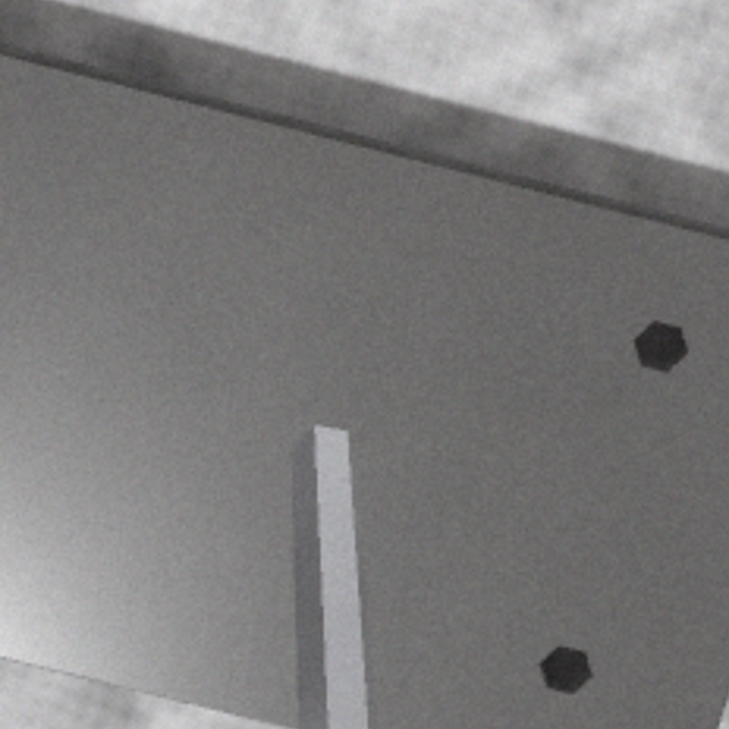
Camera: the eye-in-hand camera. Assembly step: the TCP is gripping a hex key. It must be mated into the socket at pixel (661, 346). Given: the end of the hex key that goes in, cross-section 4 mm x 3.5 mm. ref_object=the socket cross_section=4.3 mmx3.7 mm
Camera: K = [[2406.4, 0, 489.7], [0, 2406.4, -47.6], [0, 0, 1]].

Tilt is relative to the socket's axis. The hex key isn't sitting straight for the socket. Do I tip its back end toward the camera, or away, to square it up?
Toward
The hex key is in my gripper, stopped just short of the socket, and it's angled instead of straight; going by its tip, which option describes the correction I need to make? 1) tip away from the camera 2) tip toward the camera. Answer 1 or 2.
1
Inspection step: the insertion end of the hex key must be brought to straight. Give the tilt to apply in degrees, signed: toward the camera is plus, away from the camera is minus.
-5.5°
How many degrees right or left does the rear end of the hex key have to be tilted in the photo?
6.2° left.
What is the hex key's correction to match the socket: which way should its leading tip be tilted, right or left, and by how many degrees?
Right, 6.2 degrees
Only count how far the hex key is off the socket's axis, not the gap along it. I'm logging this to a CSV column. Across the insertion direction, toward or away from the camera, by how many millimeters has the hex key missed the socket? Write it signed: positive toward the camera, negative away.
10.0
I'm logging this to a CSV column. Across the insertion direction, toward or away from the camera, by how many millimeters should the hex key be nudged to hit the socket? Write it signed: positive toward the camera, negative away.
-10.0
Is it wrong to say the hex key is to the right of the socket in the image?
Yes
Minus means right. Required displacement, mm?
-22.8 mm
